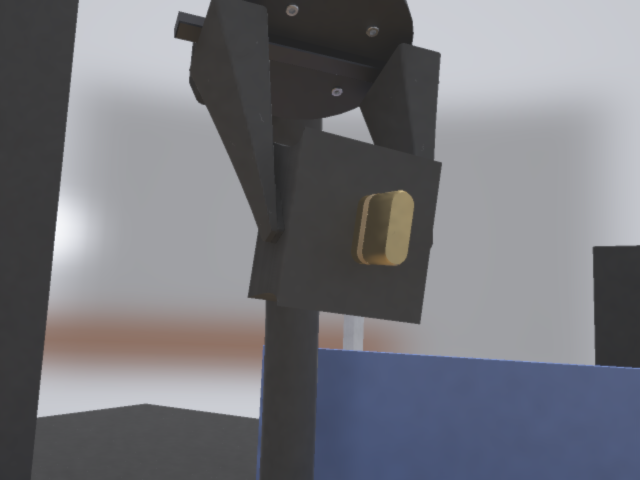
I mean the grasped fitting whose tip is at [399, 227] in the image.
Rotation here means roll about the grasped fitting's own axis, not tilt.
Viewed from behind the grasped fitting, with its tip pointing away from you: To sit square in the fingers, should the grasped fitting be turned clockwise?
Yes

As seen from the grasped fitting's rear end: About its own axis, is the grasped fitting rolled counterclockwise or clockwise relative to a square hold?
Counterclockwise
